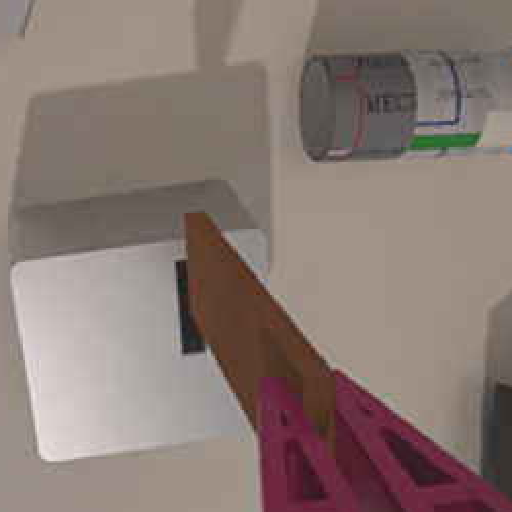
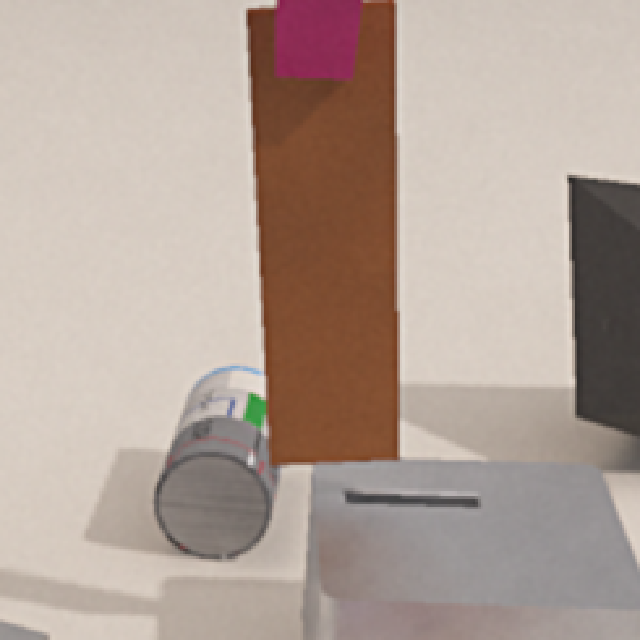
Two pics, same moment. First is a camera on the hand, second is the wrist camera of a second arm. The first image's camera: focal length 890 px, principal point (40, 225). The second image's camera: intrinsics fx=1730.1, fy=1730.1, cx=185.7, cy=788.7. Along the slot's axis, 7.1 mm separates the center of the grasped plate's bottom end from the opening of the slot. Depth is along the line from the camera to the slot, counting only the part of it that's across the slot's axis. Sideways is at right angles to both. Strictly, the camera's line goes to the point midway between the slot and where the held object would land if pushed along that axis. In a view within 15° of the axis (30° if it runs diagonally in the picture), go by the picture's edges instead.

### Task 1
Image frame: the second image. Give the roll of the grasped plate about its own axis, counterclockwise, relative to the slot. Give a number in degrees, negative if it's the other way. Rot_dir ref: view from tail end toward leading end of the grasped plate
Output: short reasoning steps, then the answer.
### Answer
Across its leading end, its midline runs from (269, 462) to (399, 456)
Matched to the slot, that would run from (269, 462) to (399, 455)
So it's rolled about 1° clockwise
So: -1

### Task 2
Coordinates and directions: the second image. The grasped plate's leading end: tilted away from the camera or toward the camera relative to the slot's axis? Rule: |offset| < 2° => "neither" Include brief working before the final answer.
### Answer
Leading end at (334, 459)
50 mm back along its center line: (326, 190)
If it were straight, that would be at (354, 190)
The difference has a component of 0.3 px away from the camera
At about 1.65 px/mm, that's 0.3 / 1.65 = 0.2 mm
Its tail end leans asin(0.2 / 50) = 0° that way
So: neither

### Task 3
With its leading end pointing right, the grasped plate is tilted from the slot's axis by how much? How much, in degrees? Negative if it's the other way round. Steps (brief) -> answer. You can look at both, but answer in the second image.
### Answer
Leading end at (334, 459)
50 mm back along its center line: (326, 190)
If it were straight, that would be at (354, 190)
The difference has a component of 28.6 px left
At about 5.78 px/mm, that's 28.6 / 5.78 = 4.9 mm
Its tail end leans asin(4.9 / 50) = 6° that way, so its leading end points right
So: +6
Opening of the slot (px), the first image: (191, 308)
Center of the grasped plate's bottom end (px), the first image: (197, 263)
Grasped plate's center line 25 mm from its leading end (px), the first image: (224, 305)
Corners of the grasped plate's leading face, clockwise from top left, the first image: (183, 213), (203, 210), (209, 312), (190, 314)
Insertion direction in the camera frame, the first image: [-0.05, -0.39, 0.92]
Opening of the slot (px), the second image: (411, 498)
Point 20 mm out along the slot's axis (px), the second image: (422, 399)
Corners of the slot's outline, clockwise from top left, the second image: (344, 490), (477, 494), (480, 506), (345, 502)
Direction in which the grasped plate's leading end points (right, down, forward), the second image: [0.08, 0.83, 0.55]
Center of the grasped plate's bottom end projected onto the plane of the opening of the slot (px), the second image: (331, 493)
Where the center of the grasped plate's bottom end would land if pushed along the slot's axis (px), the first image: (190, 250)

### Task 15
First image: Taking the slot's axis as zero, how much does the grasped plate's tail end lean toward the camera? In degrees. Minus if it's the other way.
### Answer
+5

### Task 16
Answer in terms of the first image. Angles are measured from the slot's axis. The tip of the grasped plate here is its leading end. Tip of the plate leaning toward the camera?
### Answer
No
